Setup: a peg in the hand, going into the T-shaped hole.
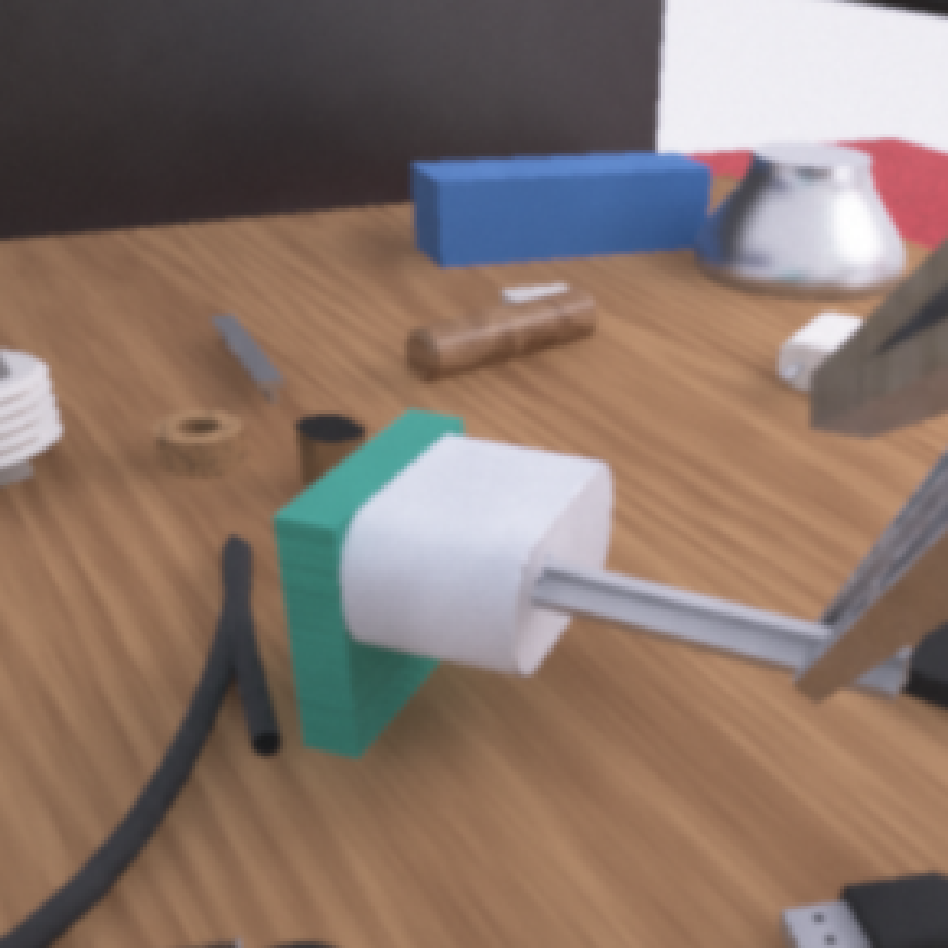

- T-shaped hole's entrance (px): (543, 579)
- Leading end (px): (541, 587)
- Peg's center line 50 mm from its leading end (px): (802, 655)
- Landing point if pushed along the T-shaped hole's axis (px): (532, 585)
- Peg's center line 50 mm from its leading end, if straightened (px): (812, 641)
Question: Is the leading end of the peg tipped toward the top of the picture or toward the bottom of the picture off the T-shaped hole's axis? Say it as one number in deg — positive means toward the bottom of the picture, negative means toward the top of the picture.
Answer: -3
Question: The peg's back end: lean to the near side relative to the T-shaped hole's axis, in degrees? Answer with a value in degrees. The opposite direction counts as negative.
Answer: 7
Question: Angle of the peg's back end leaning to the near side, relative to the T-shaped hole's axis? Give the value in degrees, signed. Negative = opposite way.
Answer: 7
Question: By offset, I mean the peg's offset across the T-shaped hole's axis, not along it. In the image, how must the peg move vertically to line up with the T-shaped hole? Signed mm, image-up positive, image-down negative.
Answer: +1 mm
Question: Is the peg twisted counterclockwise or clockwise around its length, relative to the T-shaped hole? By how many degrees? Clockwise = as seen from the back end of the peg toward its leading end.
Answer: Can't tell exactly from this view: probably between 13 deg clockwise and 22 deg counterclockwise. A closer look or another angle would help.
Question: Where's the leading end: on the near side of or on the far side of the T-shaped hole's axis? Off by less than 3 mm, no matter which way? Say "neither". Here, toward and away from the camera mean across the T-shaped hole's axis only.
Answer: Near side
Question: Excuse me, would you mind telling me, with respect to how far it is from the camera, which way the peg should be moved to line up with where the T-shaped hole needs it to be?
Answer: Farther from the camera
